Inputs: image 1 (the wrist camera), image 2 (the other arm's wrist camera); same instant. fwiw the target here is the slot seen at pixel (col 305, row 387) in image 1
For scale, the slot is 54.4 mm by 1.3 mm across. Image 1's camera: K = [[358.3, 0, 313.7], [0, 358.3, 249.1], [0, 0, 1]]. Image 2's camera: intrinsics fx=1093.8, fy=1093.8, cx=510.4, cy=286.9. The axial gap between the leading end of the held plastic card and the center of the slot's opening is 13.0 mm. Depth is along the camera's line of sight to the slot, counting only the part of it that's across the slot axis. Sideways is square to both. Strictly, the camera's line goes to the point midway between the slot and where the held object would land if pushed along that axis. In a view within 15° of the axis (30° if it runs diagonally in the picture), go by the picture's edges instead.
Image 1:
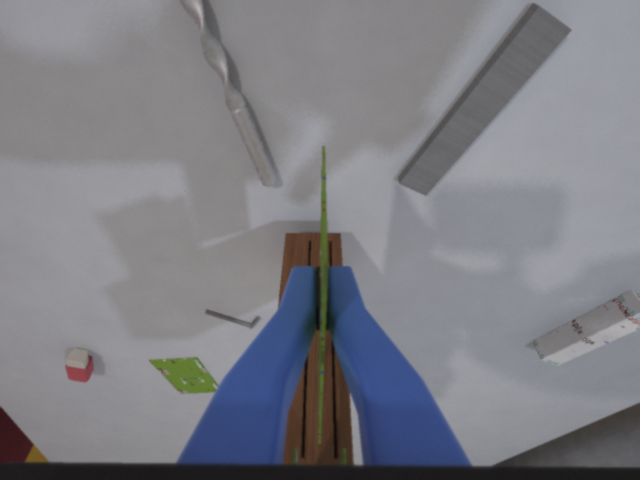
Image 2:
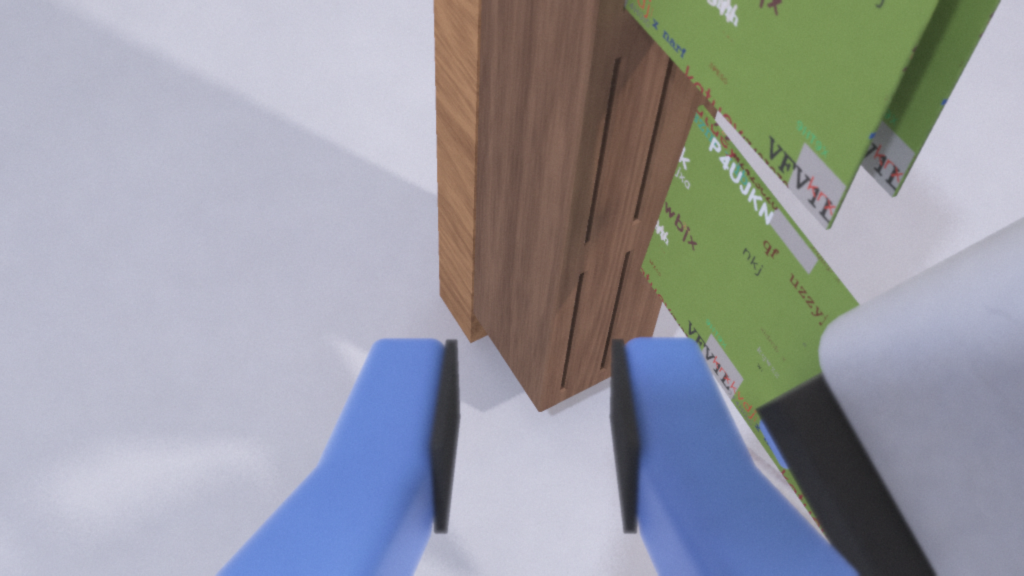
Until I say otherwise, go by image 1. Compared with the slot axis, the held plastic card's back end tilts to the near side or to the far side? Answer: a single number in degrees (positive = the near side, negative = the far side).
-5
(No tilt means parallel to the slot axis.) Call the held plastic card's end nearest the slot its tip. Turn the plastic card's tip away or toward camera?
away
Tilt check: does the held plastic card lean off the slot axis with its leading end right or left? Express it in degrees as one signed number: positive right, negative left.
-1
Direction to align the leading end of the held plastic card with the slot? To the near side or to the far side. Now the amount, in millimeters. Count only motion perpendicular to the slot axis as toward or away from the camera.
far side, 0.4 mm
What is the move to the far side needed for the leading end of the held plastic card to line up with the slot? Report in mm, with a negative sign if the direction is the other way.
+0.4
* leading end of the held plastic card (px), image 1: (319, 373)
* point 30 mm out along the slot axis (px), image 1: (302, 352)
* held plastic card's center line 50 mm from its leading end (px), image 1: (321, 289)
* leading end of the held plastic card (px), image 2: (667, 195)
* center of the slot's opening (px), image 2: (655, 138)
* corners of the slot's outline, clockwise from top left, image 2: (675, 41), (681, 39), (639, 218), (635, 220)
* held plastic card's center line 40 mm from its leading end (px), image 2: (791, 365)
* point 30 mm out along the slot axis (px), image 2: (747, 246)
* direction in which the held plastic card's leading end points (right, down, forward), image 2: [-0.49, -0.78, 0.40]
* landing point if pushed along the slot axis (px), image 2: (629, 149)
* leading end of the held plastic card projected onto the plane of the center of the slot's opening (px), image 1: (319, 387)
